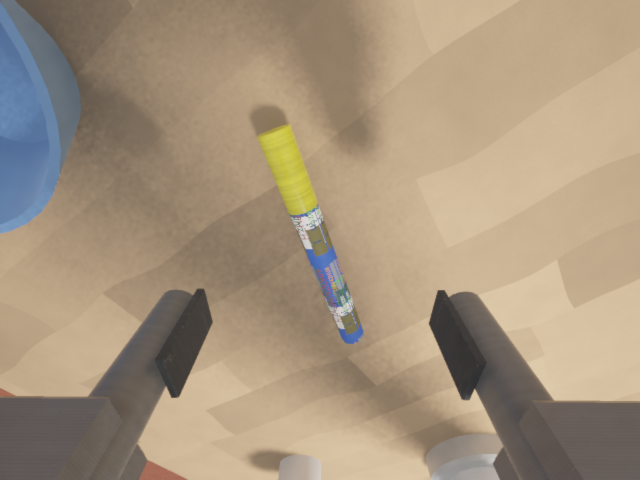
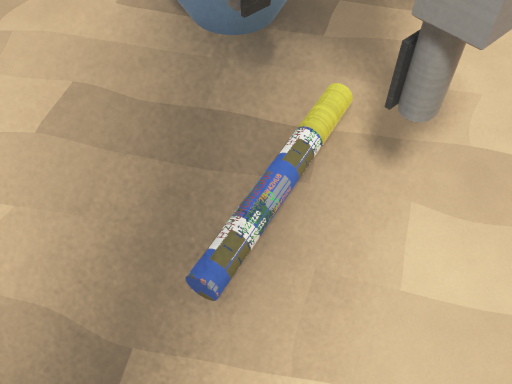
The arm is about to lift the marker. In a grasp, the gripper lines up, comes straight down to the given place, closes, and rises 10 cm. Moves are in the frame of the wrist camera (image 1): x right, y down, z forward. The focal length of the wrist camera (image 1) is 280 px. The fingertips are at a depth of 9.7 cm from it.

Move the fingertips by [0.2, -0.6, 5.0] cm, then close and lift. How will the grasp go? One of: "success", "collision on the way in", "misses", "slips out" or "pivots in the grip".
misses

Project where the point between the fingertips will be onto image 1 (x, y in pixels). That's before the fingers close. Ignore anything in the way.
[323, 272]

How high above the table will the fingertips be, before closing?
2.5 cm

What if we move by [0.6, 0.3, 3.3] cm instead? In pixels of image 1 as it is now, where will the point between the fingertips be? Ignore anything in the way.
[334, 295]

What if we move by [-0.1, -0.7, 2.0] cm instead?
[317, 277]
